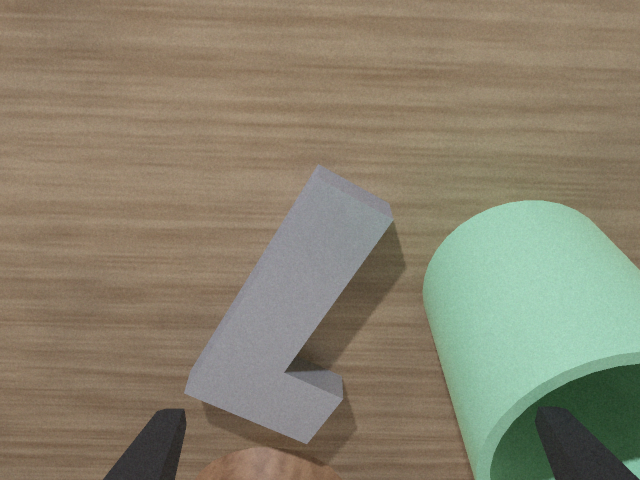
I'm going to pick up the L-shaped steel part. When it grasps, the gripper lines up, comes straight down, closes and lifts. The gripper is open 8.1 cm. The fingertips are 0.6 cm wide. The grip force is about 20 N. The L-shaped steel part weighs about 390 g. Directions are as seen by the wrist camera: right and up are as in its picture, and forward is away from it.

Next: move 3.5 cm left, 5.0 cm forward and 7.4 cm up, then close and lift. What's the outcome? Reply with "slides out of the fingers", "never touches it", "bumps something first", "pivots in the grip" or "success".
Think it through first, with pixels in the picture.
Open fingertips: (112, 136) and (367, 135)
Their height above the table: 0.6 cm
Way in: clear.
Between the pads: nothing. They close 0.9 cm to the side of it.
Answer: never touches it
